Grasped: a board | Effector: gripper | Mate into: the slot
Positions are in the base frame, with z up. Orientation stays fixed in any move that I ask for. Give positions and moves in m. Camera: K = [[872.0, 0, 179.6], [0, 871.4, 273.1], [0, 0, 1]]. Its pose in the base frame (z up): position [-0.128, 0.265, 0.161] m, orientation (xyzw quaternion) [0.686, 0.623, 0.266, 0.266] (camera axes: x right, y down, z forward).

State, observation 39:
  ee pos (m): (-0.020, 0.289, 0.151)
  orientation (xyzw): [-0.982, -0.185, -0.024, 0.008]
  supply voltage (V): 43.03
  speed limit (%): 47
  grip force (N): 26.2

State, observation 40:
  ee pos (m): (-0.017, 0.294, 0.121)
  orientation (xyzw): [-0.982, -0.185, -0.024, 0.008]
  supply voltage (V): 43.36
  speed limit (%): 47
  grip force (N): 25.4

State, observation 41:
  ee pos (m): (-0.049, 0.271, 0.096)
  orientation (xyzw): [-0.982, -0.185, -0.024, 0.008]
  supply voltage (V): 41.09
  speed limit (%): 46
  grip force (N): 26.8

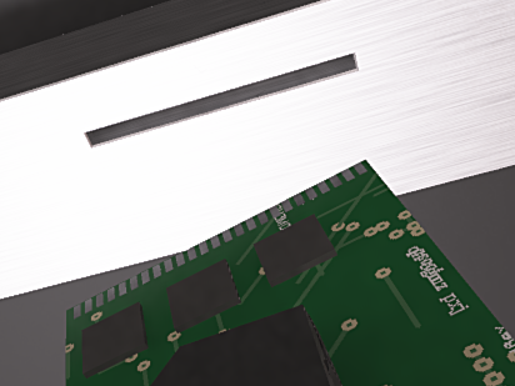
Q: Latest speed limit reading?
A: 46%
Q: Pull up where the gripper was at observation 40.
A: (-0.017, 0.294, 0.121)
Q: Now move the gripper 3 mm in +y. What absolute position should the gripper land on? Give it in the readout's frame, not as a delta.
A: (-0.049, 0.274, 0.096)
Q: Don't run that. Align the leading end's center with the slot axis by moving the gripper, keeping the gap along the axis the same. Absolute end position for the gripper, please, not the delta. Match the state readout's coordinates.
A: (-0.045, 0.274, 0.096)
